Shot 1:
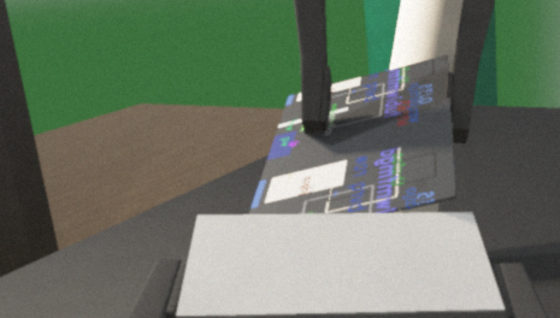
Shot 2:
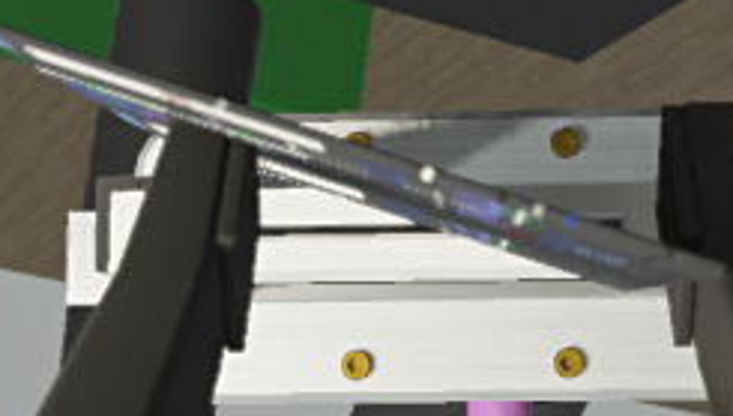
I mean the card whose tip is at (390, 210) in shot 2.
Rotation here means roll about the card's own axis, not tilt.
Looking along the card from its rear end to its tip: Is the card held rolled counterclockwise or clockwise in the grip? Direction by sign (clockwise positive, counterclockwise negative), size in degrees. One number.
19
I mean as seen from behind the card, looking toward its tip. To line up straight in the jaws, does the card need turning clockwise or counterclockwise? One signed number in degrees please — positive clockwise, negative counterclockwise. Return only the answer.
-19
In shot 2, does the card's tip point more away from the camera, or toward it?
away
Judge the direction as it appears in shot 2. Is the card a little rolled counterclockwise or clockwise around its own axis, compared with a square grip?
clockwise
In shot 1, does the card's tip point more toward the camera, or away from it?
toward
